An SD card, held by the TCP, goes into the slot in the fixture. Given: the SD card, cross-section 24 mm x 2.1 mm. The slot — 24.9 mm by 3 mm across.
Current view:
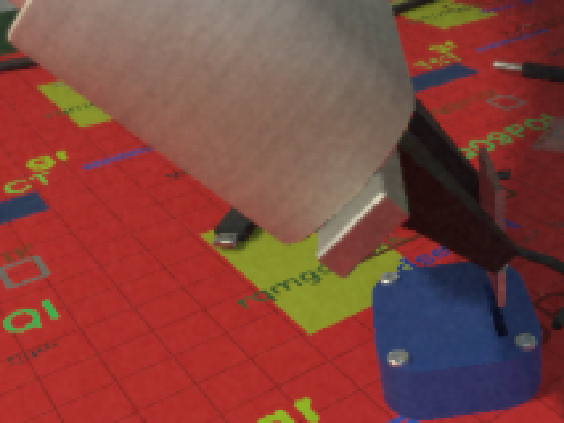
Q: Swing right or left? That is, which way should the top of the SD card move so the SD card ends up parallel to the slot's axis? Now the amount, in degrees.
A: 0.0 degrees

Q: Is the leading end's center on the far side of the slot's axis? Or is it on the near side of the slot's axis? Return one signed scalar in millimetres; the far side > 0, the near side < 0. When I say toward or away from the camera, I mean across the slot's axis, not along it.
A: 0

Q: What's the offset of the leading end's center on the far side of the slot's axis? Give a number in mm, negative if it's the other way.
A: 0

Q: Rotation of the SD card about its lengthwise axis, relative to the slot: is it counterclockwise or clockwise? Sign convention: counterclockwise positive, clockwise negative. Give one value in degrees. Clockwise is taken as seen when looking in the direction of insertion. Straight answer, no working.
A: 0.0

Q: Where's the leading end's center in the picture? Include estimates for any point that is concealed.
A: (493, 280)

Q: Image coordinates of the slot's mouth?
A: (495, 308)

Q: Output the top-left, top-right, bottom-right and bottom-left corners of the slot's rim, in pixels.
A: (482, 284), (492, 283), (509, 335), (497, 337)

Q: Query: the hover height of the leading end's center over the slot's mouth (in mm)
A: 9 mm

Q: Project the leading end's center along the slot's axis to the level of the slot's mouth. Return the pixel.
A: (494, 309)
